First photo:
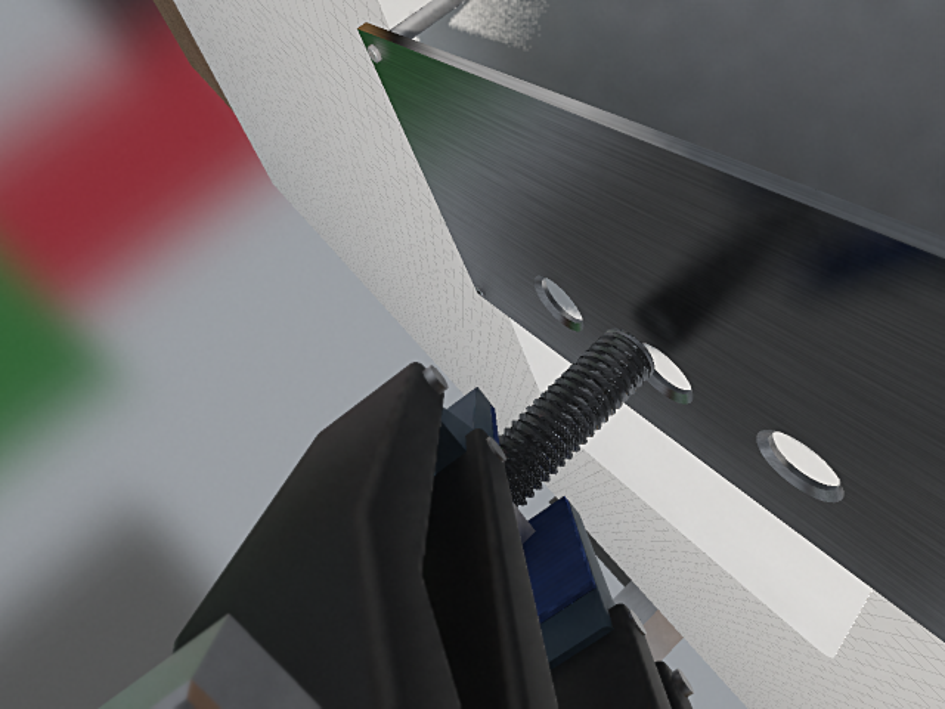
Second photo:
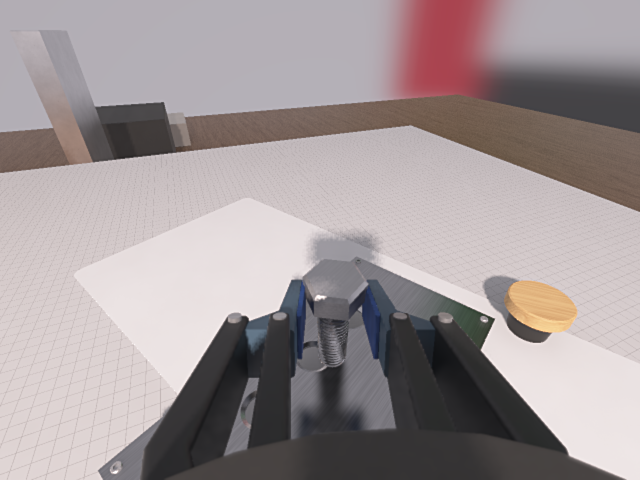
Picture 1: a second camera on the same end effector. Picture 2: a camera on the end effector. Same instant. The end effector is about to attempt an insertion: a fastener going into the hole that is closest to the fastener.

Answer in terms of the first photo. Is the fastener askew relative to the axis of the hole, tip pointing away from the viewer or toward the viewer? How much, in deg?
6.0° away
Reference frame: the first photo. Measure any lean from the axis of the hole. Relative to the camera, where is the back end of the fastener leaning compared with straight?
Toward the camera
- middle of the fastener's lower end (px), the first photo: [630, 351]
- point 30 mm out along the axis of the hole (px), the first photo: [576, 451]
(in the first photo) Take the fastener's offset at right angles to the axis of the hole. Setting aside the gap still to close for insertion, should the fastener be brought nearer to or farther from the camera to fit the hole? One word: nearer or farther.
farther
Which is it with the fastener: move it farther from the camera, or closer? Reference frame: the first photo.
Move it farther from the camera, 5.9 mm.
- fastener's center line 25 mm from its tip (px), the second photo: [333, 328]
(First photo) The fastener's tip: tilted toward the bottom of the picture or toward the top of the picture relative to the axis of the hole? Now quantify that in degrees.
2.5° up
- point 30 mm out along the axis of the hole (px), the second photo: [312, 319]
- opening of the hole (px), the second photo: [313, 355]
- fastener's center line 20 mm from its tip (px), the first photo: [576, 404]
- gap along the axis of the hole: 4.0 mm
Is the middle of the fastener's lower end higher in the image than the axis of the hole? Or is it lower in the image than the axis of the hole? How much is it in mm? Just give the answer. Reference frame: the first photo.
9.0 mm higher
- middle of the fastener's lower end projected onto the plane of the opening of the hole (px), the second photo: [331, 359]
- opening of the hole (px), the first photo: [660, 373]
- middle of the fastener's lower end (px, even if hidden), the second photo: [331, 354]
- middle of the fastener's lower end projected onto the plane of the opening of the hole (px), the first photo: [641, 341]
